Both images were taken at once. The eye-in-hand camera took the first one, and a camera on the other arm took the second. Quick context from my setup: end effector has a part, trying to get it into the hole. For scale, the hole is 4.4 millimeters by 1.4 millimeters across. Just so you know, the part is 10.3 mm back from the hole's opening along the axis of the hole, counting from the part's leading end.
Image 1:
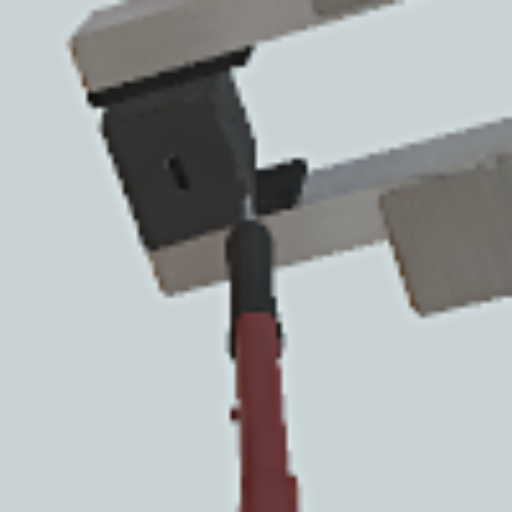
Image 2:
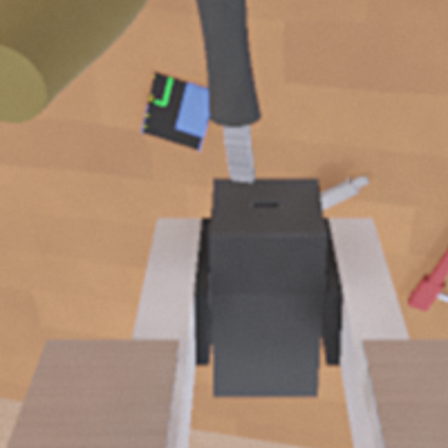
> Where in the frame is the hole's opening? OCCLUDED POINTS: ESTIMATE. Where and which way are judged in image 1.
[178, 174]
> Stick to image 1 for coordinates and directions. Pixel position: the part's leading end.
[247, 210]
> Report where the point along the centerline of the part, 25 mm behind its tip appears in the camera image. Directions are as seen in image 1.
[253, 311]
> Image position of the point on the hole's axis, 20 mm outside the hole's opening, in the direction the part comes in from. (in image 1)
[171, 230]
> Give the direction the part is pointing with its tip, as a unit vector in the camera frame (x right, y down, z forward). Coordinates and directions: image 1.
[0.00, -0.39, 0.92]
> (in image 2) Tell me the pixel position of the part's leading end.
[242, 179]
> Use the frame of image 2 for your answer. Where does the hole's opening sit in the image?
[267, 204]
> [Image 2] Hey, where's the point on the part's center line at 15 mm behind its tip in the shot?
[231, 86]
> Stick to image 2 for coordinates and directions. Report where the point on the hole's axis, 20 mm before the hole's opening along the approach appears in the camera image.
[268, 92]
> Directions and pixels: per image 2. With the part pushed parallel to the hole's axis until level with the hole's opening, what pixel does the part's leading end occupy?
[242, 237]
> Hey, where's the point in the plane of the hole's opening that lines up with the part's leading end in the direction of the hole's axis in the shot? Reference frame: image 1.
[247, 182]
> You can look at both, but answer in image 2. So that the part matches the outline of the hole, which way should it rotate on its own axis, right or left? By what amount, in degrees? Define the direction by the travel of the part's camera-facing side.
Hard to tell from this view: probably between 15° right and 48° right. A closer look or another angle would help.
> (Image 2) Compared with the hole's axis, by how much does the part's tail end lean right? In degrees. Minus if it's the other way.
-6
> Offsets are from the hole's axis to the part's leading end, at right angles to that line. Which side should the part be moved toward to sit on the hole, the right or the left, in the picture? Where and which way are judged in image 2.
right
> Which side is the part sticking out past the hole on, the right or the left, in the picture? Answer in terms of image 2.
left
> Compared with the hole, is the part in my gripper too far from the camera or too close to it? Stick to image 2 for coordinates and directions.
It's too close to the camera.
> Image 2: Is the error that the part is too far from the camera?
No
